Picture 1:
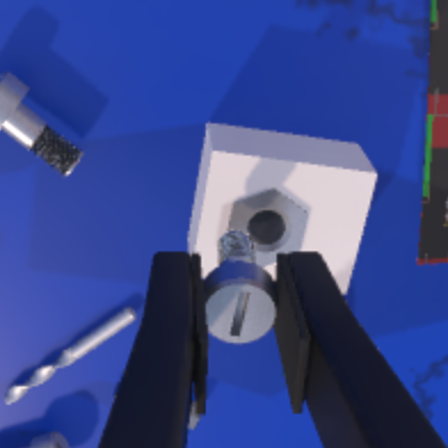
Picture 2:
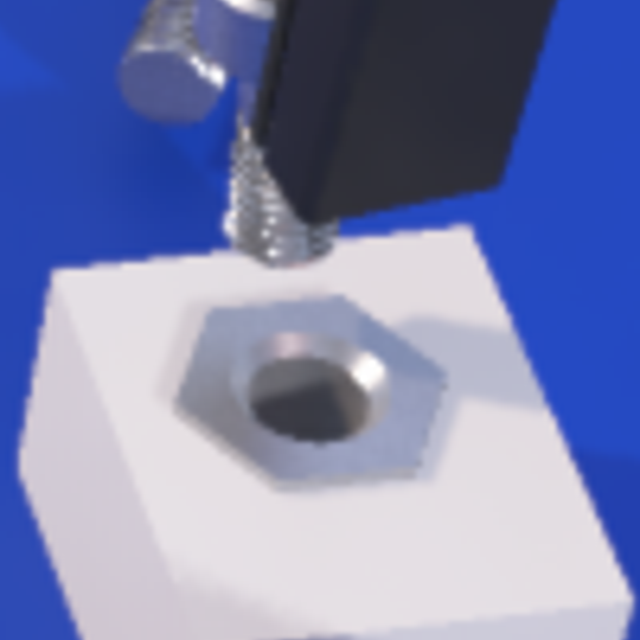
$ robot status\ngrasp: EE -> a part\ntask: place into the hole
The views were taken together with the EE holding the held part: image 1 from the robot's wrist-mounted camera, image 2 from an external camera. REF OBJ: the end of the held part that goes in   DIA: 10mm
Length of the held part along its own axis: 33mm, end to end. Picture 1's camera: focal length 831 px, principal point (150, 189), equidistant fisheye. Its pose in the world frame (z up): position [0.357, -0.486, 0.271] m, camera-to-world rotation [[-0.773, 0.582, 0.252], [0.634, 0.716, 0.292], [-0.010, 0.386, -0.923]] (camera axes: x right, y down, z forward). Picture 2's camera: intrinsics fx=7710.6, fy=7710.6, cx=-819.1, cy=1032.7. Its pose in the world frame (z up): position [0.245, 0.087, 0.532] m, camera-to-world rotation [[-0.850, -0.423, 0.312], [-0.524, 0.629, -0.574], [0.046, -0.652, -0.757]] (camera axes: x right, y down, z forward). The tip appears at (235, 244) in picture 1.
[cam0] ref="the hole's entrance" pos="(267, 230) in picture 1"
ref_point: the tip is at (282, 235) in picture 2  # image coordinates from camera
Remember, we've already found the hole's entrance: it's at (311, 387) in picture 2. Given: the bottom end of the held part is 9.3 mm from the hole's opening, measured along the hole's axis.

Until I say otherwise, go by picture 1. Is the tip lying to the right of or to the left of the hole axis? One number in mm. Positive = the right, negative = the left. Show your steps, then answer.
Tip at (235, 244), hole at (267, 230)
Gap along the axis ≈ 9.3 mm
Pushed straight in, it lands at (232, 229)
Its miss has a component of 33.5 px to the left
Scale that way ≈ 3.55 px/mm
Offset = 33.5 / 3.55 = 9.4 mm
Answer: -9.4
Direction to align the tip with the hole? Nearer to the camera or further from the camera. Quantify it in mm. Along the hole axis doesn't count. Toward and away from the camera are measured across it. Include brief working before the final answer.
Picture 1: tip at (235, 244), hole at (267, 230)
Picture 2: tip at (282, 235), hole at (311, 387)
Let g be the gap along the axis, d the offset away from picture 1's camera, and s the offset to the right in picture 1
s ≈ -9.4 mm
In picture 1 it looks 1.5 mm out along the axis: 0.45 g + 0.89 d + 0.04 s = 1.5
In picture 2 it looks 12.4 mm out along the axis: 0.73 g - 0.51 d - 0.46 s = 12.4
Solving: g = 9.3 mm, d = -2.6 mm
Answer: further, 2.6 mm
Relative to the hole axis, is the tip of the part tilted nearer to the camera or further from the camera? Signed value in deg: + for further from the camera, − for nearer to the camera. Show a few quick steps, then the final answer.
If it were straight, the part would be seen about 27° from end-on
It's seen about 30° from end-on
Its tail end leans 30 - 27 = 3° further from the camera, so its tip points nearer to the camera
Answer: -3
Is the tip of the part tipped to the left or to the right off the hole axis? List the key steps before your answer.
Tip at (235, 244)
30 mm back along its center line: (239, 307)
If it were straight, that would be at (245, 300)
The difference has a component of 7.7 px to the left
At about 4.18 px/mm, that's 7.7 / 4.18 = 1.8 mm
Its tail end leans asin(1.8 / 30) = 3° that way, so its tip points to the right
Answer: right
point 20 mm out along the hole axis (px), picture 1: (276, 263)
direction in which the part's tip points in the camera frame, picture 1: [0.06, -0.44, 0.90]
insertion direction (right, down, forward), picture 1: [0.01, -0.39, 0.92]
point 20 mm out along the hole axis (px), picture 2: (347, 220)
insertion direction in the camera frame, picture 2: [-0.05, 0.65, 0.76]
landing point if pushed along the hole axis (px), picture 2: (266, 312)
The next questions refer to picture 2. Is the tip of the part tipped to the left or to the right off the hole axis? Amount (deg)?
right, 4 degrees
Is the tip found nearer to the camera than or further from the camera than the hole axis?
further
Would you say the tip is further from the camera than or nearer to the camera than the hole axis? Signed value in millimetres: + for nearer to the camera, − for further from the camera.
-8.2
